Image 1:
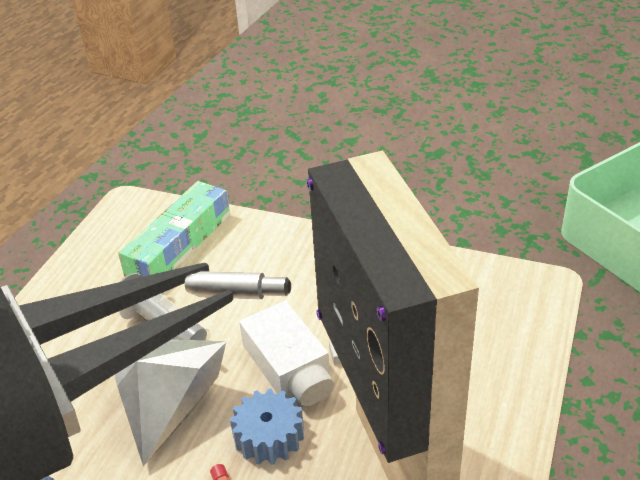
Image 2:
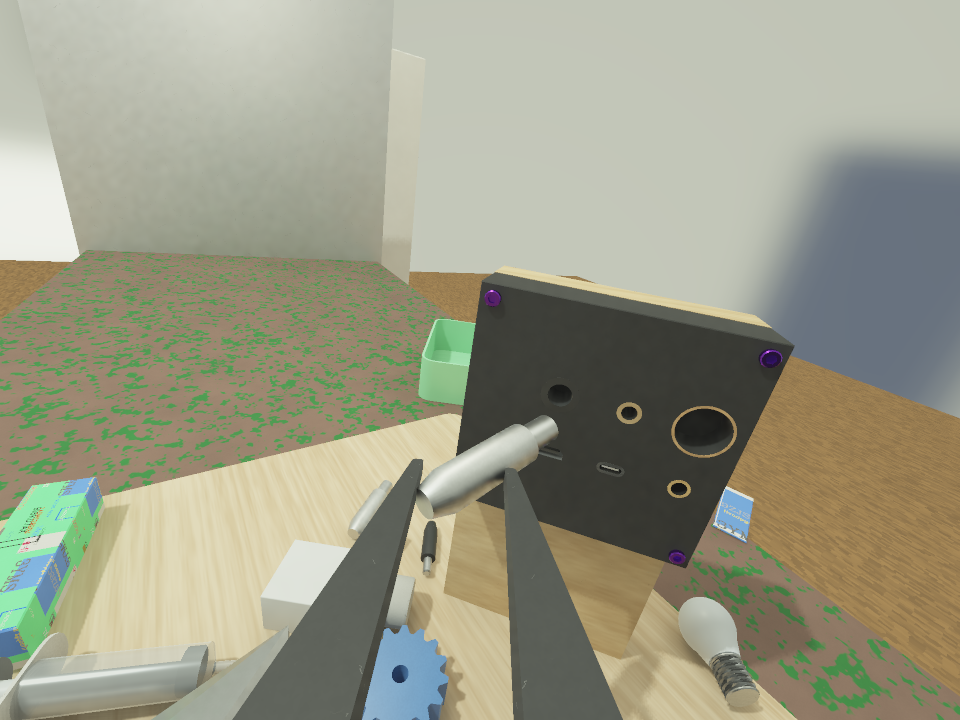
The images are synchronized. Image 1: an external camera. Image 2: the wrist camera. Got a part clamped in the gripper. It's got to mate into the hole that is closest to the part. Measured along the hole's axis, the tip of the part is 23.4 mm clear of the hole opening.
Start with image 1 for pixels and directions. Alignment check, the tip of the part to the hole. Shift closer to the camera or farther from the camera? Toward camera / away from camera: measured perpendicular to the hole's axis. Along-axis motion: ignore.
closer
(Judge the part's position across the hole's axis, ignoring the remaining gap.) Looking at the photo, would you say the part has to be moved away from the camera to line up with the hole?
No
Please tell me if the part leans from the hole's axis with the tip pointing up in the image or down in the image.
down
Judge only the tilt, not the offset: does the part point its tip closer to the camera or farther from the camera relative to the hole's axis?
closer
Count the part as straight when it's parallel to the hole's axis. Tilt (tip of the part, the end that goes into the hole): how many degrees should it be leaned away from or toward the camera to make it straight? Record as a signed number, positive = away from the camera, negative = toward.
27°
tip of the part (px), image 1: [289, 286]
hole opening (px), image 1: [336, 274]
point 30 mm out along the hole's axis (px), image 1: [276, 290]
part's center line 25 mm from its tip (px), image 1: [240, 285]
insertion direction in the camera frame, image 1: [0.95, -0.24, 0.21]
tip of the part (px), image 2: [549, 426]
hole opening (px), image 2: [559, 395]
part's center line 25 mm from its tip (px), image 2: [498, 458]
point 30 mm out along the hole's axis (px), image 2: [551, 434]
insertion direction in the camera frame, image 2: [0.27, -0.35, 0.90]
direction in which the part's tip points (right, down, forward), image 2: [0.73, -0.28, 0.63]
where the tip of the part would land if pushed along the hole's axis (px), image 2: [556, 396]
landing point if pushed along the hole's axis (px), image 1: [335, 274]
